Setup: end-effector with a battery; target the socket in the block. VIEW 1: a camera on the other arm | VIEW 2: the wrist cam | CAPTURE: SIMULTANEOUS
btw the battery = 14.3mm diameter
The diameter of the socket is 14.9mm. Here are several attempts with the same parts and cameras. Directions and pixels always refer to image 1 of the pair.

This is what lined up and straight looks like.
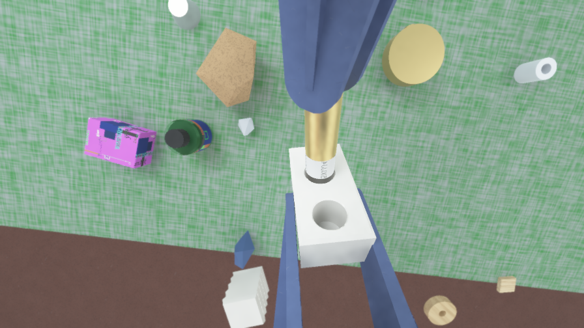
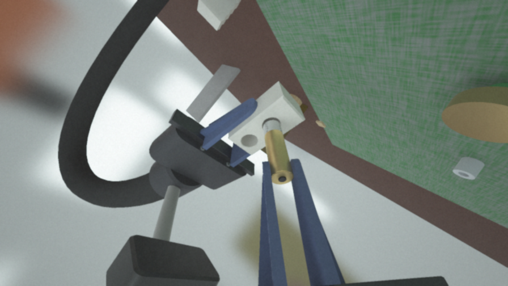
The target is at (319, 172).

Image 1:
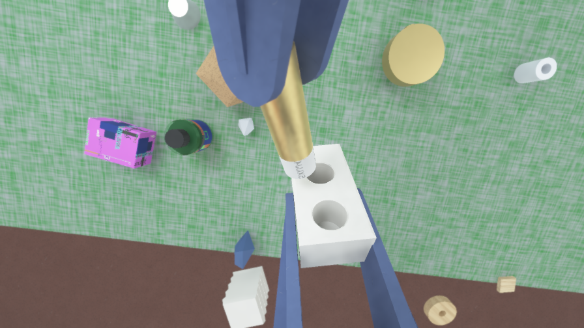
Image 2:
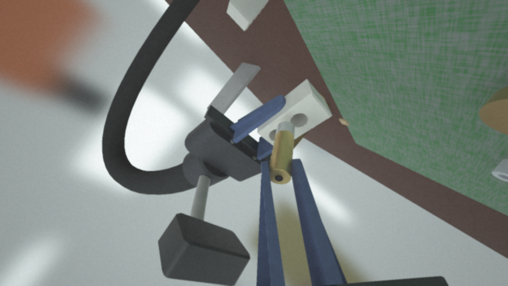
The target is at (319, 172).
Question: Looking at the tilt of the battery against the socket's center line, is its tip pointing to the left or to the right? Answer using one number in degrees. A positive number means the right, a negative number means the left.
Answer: 7.7
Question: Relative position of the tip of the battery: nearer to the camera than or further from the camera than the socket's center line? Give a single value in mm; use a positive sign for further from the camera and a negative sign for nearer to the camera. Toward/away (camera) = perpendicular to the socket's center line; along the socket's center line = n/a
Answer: -9
